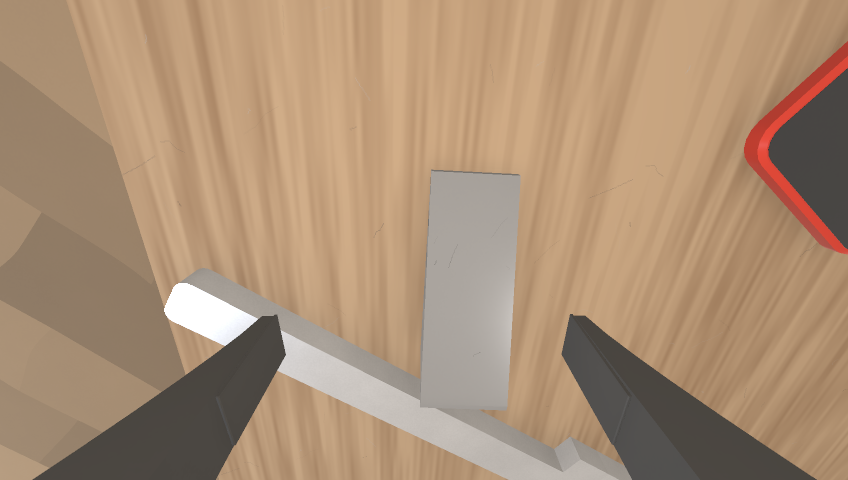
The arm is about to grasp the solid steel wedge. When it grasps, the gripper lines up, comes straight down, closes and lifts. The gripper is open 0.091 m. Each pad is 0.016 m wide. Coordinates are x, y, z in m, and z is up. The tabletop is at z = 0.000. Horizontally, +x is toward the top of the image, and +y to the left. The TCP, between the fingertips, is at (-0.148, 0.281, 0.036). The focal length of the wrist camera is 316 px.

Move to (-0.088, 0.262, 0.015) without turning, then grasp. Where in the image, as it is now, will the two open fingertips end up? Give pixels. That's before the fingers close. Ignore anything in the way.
(338, 133) and (630, 133)

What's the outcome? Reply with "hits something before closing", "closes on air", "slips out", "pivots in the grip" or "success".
closes on air

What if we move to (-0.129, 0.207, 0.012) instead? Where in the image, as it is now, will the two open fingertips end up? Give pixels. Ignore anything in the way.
(500, 250) and (745, 250)

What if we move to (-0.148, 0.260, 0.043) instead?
(343, 349) and (644, 348)

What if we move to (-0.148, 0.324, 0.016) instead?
(191, 299) and (431, 299)

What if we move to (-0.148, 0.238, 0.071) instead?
(414, 439) and (827, 438)

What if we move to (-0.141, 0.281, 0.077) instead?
(190, 446) and (657, 445)
